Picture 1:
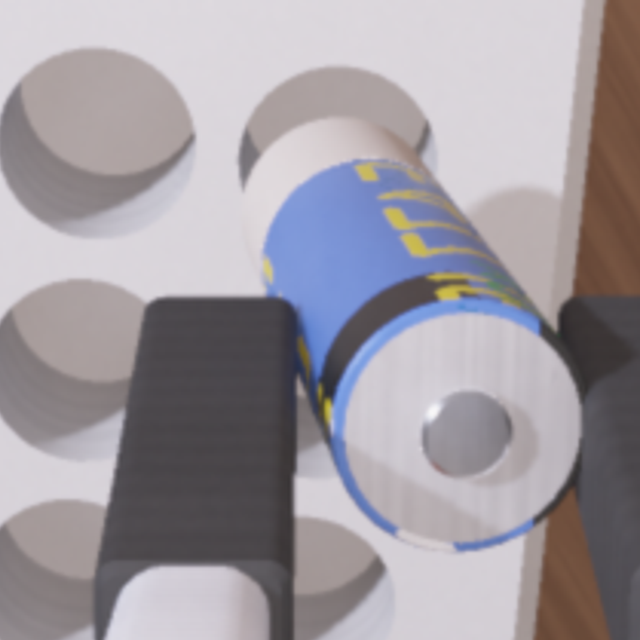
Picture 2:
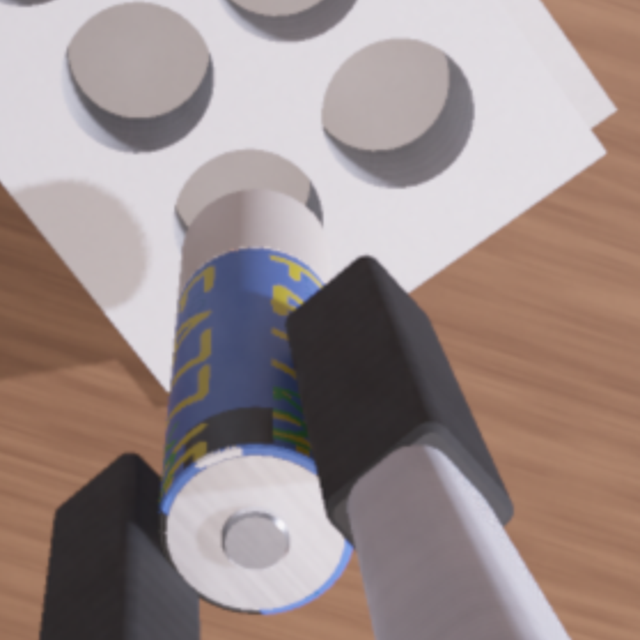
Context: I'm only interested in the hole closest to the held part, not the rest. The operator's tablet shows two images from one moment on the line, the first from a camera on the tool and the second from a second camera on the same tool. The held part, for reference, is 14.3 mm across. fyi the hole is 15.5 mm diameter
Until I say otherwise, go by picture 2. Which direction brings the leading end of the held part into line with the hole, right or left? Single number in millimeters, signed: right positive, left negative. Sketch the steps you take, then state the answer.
Tip at (255,256), hole at (248,222)
Gap along the axis ≈ 13.0 mm
Pushed straight in, it lands at (248,222)
Its miss has a component of 0.8 px right
Scale that way ≈ 9.77 px/mm
Offset = 0.8 / 9.77 = 0.1 mm
Answer: -0.1
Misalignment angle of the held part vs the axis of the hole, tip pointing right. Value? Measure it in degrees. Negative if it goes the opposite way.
4
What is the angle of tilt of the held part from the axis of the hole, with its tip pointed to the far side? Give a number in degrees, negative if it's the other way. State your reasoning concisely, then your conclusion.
If it were straight, the held part would be seen about 16° from end-on
It's seen about 24° from end-on
Its tail end leans 24 - 16 = 8° to the far side, so its tip points to the near side
Answer: -8
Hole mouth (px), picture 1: (337,162)
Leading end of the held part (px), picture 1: (338,212)
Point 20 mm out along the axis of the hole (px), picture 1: (340,243)
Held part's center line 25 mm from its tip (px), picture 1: (391,304)
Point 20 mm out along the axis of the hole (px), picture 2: (258,278)
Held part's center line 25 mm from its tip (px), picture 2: (255,375)
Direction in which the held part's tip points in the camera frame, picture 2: [0.06, -0.39, 0.92]
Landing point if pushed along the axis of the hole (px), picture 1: (336,162)
